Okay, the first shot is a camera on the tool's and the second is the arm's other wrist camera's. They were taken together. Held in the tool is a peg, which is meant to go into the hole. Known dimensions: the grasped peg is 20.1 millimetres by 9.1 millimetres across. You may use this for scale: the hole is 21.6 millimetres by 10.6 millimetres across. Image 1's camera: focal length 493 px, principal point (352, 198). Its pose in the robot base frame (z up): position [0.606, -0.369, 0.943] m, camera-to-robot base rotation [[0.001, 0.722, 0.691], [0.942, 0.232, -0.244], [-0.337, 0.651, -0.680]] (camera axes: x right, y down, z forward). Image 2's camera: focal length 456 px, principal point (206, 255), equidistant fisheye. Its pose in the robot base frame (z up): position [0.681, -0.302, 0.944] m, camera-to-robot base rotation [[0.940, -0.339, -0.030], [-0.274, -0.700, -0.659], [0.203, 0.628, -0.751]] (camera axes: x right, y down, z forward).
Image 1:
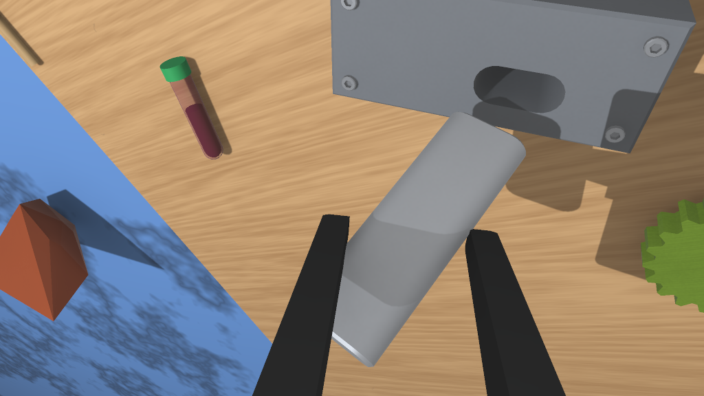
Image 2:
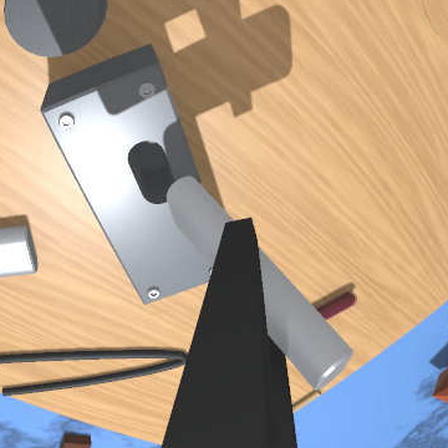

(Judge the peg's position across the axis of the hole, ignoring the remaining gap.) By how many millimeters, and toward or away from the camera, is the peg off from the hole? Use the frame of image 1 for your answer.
5.7 mm away from the camera.
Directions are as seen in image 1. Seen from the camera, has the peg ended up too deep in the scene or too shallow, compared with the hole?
Too deep
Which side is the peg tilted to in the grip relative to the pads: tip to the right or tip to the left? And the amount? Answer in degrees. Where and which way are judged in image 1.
32° right
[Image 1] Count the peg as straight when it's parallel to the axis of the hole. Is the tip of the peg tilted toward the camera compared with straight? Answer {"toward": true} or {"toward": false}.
{"toward": true}
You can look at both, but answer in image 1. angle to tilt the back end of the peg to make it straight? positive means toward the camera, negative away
+20°
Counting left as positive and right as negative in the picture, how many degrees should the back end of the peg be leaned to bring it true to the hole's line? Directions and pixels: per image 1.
-20°
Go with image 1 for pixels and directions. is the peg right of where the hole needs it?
no
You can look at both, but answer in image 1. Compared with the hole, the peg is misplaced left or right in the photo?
Left
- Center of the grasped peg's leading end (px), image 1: (488, 133)
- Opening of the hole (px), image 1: (518, 89)
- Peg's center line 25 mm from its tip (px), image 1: (428, 211)
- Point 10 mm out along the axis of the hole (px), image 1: (513, 111)
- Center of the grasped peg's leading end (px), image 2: (183, 201)
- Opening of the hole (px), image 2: (153, 173)
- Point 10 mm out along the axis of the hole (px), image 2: (157, 191)
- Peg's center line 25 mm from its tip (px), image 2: (240, 265)
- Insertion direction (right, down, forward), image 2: [-0.20, -0.63, 0.75]
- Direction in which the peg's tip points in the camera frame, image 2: [-0.58, -0.68, 0.45]
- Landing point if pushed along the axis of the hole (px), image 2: (176, 178)
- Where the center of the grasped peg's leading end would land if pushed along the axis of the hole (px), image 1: (495, 106)
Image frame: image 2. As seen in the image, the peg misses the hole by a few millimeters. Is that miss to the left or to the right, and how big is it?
To the right, 6.2 mm
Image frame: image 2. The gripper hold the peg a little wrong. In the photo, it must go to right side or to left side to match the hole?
Left side
